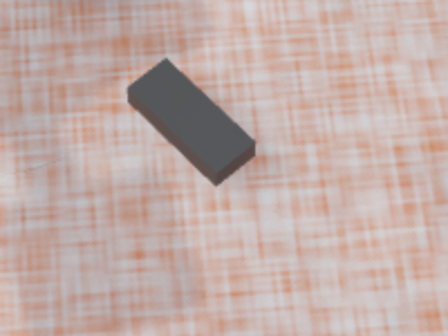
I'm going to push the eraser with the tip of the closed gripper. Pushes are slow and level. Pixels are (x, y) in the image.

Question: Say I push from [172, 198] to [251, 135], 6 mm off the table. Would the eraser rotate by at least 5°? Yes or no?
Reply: Yes
